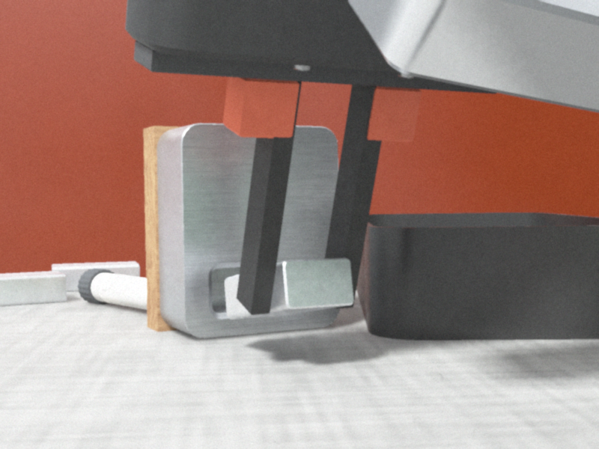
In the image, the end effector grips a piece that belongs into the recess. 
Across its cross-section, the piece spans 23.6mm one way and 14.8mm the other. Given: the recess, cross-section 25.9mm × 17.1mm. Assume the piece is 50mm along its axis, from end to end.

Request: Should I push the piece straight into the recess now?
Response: No. Tilt the piece's rear end 10 degrees down in the image and 3 degrees farther from the camera, pivoting on its tip. Move the piece 2 mm up in the image and 5 mm farther from the camera. Then push it straight in.
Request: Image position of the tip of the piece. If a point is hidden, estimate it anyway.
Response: (255, 296)
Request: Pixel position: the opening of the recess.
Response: (245, 289)
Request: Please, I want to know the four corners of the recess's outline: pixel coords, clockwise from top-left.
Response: (213, 269), (275, 265), (276, 309), (214, 314)
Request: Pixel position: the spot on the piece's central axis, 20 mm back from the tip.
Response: (279, 291)
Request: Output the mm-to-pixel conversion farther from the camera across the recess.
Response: 2.4
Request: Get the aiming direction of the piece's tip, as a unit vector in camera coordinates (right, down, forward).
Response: [-0.44, 0.16, 0.88]
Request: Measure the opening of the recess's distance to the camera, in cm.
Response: 32.8 cm
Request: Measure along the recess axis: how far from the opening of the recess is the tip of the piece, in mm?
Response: 22 mm
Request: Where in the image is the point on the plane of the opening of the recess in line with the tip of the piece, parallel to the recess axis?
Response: (232, 291)
